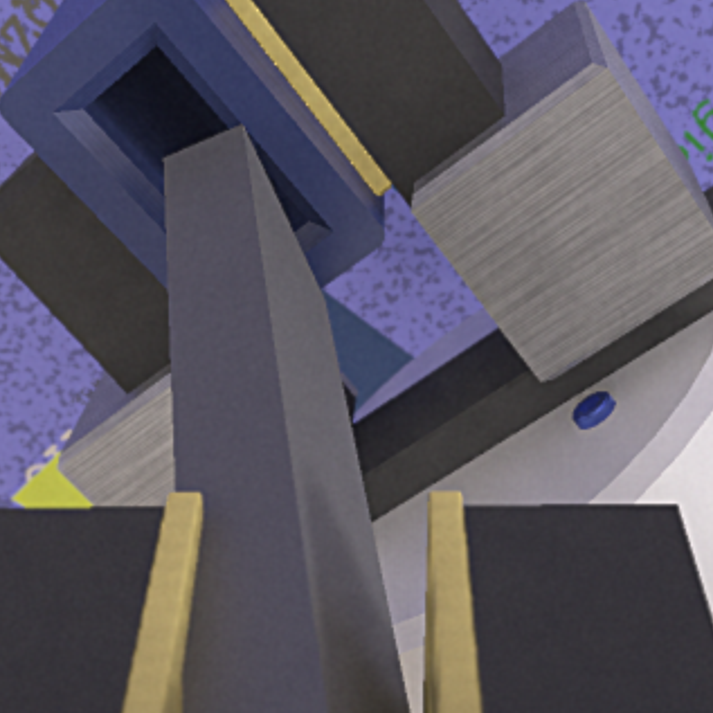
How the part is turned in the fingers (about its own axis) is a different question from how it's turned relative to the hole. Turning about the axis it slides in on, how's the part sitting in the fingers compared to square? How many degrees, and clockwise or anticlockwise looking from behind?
20.3 degrees anticlockwise
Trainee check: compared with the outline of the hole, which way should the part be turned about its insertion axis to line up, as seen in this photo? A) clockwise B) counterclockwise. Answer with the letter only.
B
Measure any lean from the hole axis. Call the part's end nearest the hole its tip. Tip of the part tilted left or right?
Left
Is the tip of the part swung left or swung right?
It's swung left.
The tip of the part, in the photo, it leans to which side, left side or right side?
left
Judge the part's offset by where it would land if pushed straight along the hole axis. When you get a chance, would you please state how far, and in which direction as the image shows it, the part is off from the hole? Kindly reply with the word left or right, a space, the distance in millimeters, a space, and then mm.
right 6 mm
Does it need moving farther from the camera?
No.
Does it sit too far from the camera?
Yes.
